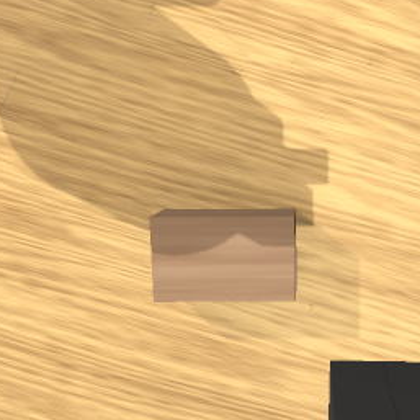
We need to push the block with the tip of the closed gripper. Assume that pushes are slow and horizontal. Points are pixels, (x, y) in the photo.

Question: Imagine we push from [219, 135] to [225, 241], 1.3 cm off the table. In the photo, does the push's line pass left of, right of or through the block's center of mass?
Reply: Through it

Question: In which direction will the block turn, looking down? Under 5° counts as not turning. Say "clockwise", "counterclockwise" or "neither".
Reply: neither
